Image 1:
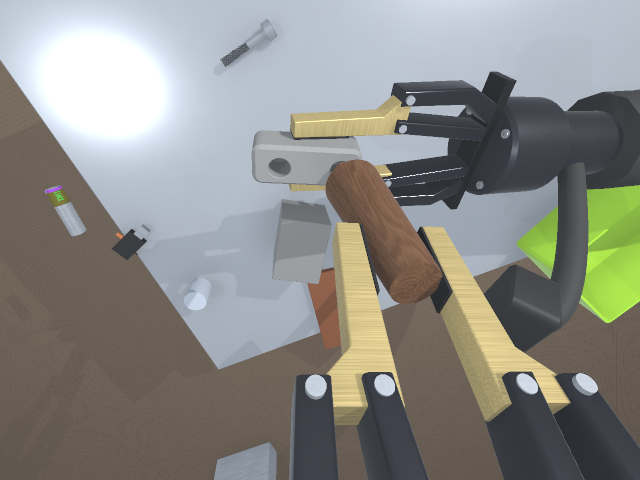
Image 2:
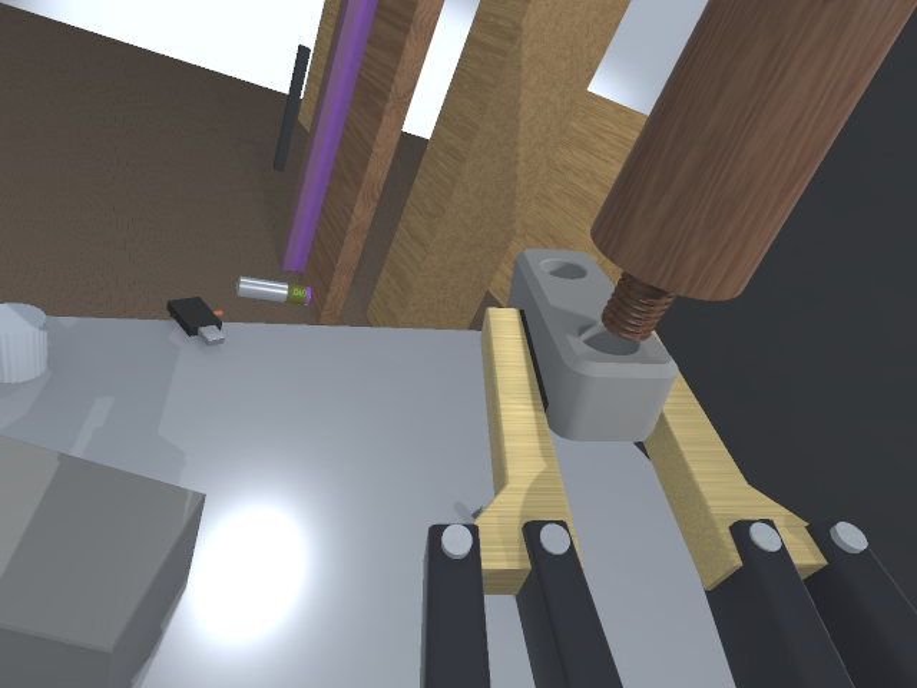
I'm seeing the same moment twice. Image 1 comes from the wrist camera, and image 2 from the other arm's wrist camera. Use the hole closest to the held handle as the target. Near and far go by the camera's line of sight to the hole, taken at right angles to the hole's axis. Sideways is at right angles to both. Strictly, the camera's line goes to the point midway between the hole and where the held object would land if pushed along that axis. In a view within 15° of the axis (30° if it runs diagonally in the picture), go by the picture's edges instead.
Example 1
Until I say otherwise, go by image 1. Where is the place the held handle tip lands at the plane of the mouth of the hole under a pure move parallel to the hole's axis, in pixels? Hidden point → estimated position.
(342, 167)

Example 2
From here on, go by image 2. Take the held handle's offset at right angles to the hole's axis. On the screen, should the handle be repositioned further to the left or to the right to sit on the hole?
It should be repositioned further to the left.

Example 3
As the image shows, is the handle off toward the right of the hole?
Yes

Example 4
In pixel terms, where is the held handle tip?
(624, 325)

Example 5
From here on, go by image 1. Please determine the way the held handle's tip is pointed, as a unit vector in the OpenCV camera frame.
[-0.20, -0.57, 0.80]

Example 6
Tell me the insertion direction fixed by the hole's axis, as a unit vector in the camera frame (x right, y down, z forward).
[-0.06, -0.65, 0.76]

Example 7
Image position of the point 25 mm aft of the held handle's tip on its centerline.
(358, 194)

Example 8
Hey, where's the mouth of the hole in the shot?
(340, 171)

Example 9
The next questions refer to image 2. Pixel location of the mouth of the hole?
(608, 337)

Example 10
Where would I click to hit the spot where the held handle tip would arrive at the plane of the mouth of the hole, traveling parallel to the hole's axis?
(620, 339)

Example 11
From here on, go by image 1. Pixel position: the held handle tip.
(343, 170)

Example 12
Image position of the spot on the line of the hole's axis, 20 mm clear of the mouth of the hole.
(346, 193)

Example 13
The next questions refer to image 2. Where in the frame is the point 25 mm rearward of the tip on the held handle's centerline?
(690, 207)

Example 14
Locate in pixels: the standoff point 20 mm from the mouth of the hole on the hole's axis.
(638, 242)

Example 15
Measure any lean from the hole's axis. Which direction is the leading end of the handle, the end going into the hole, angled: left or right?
left

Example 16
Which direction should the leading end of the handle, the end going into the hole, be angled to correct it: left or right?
right

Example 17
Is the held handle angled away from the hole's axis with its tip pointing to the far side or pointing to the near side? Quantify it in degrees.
far side, 4.1°

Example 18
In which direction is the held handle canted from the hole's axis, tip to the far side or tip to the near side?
far side

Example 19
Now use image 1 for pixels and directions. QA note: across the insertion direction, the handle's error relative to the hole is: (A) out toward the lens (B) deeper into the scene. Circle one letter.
A

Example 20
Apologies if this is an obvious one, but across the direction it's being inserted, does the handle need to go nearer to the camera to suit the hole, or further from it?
further
